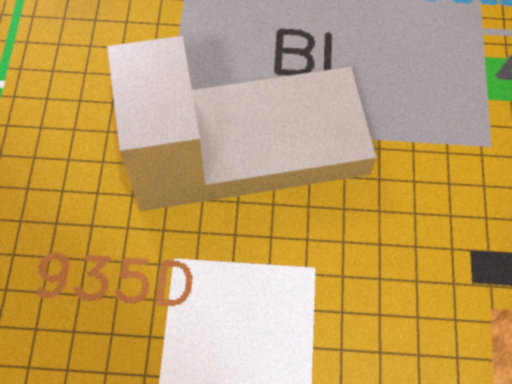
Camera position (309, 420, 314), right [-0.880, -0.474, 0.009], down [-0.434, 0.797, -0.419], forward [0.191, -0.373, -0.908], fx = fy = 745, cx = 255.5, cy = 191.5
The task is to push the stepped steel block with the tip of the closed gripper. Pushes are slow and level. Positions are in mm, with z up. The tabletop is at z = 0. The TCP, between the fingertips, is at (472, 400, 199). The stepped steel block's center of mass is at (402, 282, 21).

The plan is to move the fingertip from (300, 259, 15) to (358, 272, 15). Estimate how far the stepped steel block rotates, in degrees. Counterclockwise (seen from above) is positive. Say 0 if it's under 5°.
10
